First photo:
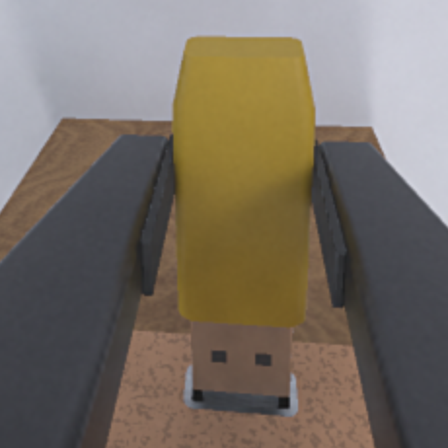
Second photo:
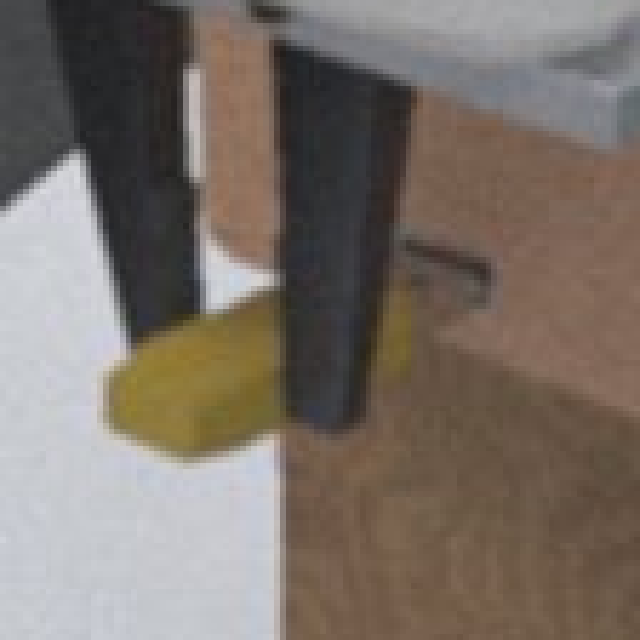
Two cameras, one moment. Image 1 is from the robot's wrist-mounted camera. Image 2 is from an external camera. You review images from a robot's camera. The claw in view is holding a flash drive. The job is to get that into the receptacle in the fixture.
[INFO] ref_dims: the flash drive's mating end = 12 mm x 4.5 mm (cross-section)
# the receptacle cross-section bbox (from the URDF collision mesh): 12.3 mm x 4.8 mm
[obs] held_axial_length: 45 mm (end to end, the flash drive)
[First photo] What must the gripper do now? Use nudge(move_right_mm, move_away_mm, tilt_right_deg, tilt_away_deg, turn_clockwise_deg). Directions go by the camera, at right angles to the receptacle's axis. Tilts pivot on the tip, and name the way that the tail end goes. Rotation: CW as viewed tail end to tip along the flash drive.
nudge(0.0, 0.0, 0, 0, 0)
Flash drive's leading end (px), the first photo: (240, 378)
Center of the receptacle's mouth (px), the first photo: (240, 389)
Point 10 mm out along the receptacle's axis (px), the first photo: (241, 325)
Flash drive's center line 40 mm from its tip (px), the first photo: (243, 86)
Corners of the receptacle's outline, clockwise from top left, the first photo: (194, 369), (288, 376), (290, 410), (190, 401)
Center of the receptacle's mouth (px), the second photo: (443, 273)
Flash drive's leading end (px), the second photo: (433, 277)
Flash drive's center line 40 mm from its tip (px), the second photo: (178, 404)
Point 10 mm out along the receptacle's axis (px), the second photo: (383, 302)
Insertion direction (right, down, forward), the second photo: [0.59, -0.43, 0.68]
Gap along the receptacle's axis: 1.7 mm
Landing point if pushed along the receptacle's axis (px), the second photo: (443, 273)
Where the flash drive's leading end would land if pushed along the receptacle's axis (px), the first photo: (240, 389)
